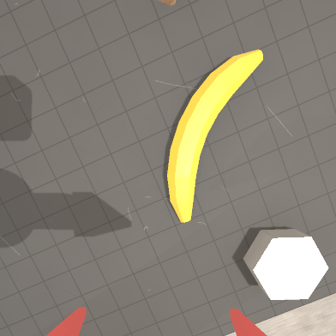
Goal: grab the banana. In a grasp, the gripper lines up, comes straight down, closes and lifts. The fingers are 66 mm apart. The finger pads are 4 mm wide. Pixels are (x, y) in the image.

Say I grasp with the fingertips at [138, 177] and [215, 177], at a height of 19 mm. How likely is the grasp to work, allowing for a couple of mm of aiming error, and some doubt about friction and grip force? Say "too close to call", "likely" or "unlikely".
too close to call
